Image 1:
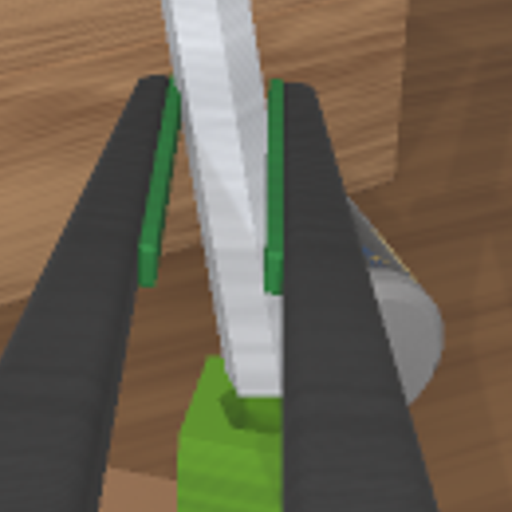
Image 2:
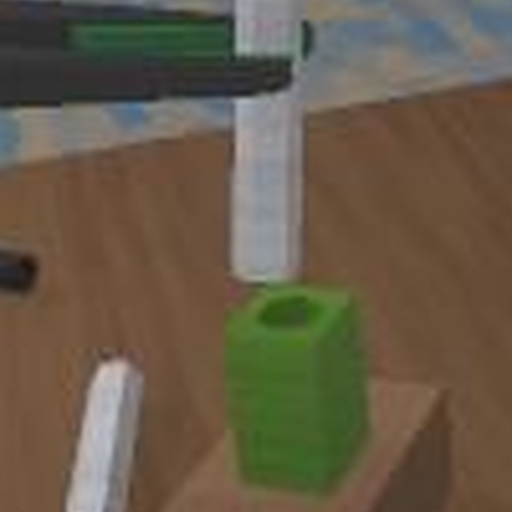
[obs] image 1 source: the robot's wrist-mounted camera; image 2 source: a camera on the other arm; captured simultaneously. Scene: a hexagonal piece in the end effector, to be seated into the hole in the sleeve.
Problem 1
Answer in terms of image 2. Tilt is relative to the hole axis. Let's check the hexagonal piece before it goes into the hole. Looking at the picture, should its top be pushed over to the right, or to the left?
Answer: Left

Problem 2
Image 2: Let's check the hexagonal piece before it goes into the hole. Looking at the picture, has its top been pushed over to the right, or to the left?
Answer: Right

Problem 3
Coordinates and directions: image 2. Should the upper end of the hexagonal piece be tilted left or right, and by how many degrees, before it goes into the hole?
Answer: Left, 7 degrees

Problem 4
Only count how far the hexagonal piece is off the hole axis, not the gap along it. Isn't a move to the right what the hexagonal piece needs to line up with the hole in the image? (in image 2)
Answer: Yes

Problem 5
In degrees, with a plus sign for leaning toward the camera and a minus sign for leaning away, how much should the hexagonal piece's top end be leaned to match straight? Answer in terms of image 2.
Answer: +9°
